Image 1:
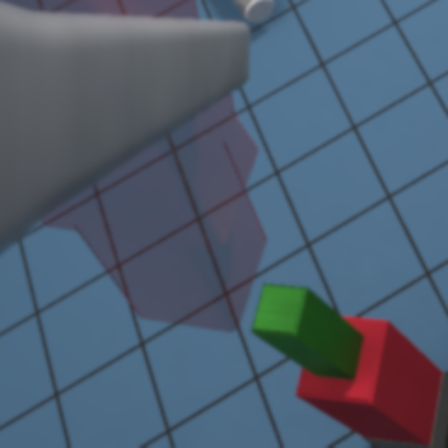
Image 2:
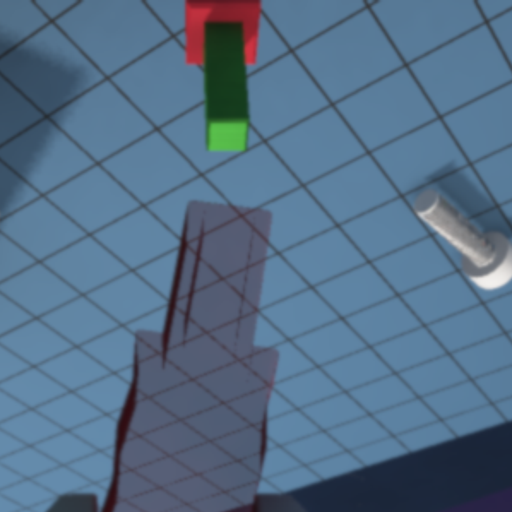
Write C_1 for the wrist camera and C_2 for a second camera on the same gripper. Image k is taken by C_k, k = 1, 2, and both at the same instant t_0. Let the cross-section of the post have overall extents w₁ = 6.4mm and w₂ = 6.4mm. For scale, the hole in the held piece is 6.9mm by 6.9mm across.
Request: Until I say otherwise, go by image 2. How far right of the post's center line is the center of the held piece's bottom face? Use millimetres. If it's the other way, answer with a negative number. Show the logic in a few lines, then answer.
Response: Leading end at x=228, y=228, post at x=227, y=136
Gap along the axis ≈ 21.4 mm
Pushed straight on, it lands at x=223, y=123
Its miss has a component of 3.7 px left
Scale that way ≈ 6.58 px/mm
Offset = 3.7 / 6.58 = 0.6 mm
Final answer: -0.6

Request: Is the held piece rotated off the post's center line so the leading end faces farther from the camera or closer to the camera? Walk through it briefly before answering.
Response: If it were straight, the held piece would be seen about 47° from end-on
It's seen about 55° from end-on
Its tail end leans 55 - 47 = 8° farther from the camera, so its leading end points closer to the camera
Final answer: closer

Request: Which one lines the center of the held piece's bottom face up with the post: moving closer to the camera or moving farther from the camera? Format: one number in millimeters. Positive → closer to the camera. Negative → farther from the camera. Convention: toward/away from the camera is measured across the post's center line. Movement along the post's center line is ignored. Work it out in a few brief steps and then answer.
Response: Image 2: leading end at x=228, y=228, post at x=227, y=136
Image 1: leading end at x=204, y=276, post at x=278, y=308
Let g be the gap along the axis, d the offset away from image 2's camera, and s the offset to the right in image 2
s ≈ -0.6 mm
In image 2 it looks 12.3 mm out along the axis: 0.67 g + 0.74 d = 12.3
In image 1 it looks 2.0 mm across the axis (down is positive): -0.85 d + 0.53 s = 2.0
Solving: g = 21.4 mm, d = -2.7 mm
Final answer: -2.7

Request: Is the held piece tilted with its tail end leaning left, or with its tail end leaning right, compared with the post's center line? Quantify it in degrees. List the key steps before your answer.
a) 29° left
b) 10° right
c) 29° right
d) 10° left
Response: Leading end at x=228, y=228
30 mm back along its center line: x=195, y=424
If it were straight, that would be at x=237, y=412
The difference has a component of 43.1 px left
At about 8.08 px/mm, that's 43.1 / 8.08 = 5.3 mm
Its tail end leans asin(5.3 / 30) = 10° that way, so its leading end points right
Final answer: d

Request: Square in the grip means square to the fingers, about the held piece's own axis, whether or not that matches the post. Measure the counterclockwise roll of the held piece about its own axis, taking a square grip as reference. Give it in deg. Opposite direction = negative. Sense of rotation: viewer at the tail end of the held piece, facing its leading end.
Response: 1
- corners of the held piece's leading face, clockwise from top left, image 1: x=174, y=223, x=269, y=236, x=237, y=334, x=136, y=318
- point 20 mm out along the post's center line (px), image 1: x=210, y=257
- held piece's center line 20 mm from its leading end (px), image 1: x=154, y=188
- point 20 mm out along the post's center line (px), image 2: x=232, y=234
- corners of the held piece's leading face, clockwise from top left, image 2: x=187, y=198, x=273, y=209, x=266, y=257, x=187, y=246
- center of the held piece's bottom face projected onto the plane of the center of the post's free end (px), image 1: x=278, y=330
